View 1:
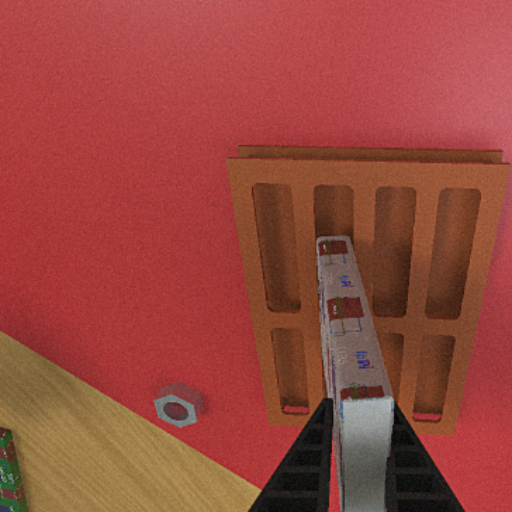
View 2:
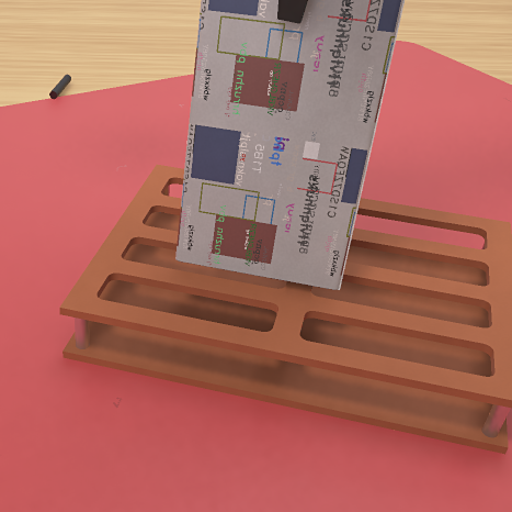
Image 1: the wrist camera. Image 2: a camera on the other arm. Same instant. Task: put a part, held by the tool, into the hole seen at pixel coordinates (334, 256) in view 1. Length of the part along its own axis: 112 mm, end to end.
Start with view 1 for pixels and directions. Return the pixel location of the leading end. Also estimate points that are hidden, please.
(334, 296)
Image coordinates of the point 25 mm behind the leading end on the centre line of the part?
(339, 324)
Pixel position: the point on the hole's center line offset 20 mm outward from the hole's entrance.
(330, 276)
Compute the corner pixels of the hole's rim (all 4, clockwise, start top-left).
(312, 184), (354, 185), (353, 315), (319, 314)
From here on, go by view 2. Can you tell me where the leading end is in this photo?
(258, 268)
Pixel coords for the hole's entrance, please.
(205, 261)
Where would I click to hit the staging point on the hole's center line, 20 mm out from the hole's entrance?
(209, 212)
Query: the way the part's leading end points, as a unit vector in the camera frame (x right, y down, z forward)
[-0.08, 0.85, 0.52]
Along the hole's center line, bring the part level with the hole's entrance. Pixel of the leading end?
(258, 272)
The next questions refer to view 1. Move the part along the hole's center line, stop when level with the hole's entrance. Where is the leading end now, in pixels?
(335, 295)
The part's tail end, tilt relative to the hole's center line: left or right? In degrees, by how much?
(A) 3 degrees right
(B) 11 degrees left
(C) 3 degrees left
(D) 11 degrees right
D
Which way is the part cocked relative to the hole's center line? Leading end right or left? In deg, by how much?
11 degrees left
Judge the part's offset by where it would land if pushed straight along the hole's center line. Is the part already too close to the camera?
No
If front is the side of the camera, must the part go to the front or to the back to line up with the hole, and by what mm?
To the front, 19.3 mm.
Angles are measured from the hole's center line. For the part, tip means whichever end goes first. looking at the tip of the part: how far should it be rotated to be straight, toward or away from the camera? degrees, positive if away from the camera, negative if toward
-3°
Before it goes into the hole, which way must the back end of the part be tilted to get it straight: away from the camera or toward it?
The back end must be tilted 3° away from the camera.
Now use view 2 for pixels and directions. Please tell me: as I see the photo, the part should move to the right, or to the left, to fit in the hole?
To the left
